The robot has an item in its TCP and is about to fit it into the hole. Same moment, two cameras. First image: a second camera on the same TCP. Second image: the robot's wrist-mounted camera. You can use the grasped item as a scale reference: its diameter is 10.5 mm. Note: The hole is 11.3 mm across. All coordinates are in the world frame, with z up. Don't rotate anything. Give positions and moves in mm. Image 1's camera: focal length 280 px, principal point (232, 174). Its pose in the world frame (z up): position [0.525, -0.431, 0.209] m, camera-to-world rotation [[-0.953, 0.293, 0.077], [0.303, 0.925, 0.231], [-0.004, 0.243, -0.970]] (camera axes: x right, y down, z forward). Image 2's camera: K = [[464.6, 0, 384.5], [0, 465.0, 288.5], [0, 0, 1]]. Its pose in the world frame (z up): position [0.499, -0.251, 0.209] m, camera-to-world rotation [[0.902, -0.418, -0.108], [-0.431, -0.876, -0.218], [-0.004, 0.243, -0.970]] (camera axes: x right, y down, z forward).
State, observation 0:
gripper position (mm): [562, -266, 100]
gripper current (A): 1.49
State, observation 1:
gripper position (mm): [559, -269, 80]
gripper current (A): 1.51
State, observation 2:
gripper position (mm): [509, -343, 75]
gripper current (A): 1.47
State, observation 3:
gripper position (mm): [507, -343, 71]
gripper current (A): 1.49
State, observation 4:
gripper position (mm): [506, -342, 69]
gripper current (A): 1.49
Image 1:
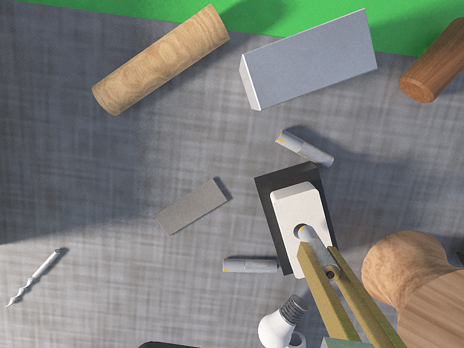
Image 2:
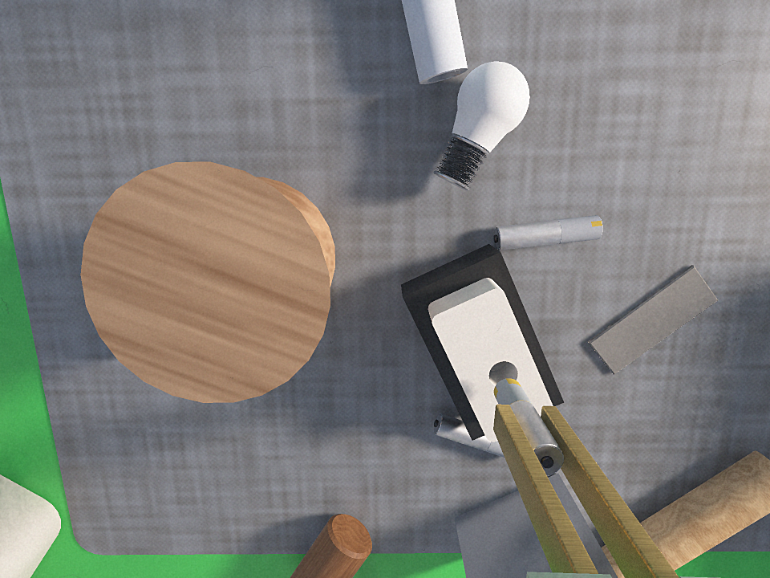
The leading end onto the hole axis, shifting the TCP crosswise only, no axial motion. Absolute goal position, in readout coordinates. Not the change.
[507, -339, 69]
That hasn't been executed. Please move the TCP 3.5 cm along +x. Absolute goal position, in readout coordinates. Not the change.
[541, -342, 69]
